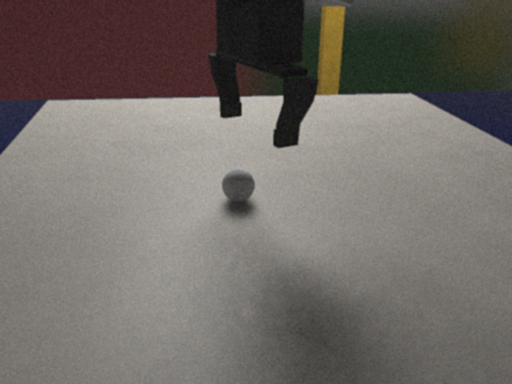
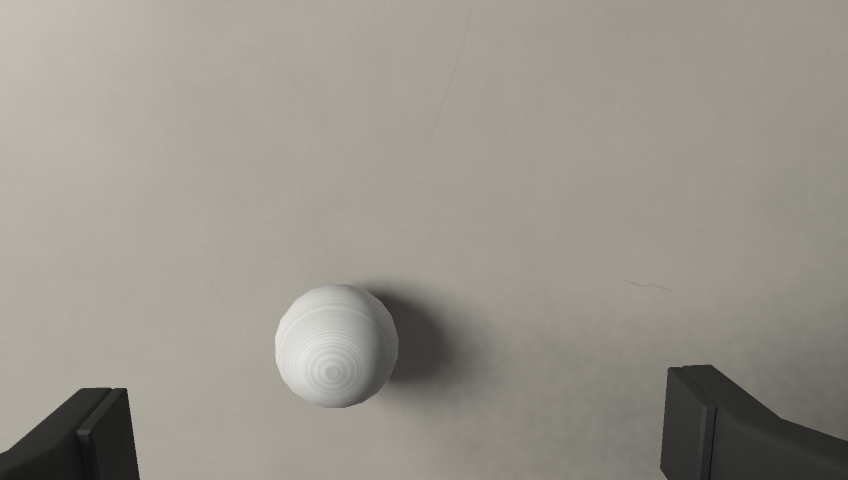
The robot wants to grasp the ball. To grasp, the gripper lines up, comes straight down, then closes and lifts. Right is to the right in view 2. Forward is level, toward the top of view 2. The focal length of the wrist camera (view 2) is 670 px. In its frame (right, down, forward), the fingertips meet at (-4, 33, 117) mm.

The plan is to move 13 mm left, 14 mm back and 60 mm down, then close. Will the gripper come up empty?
No
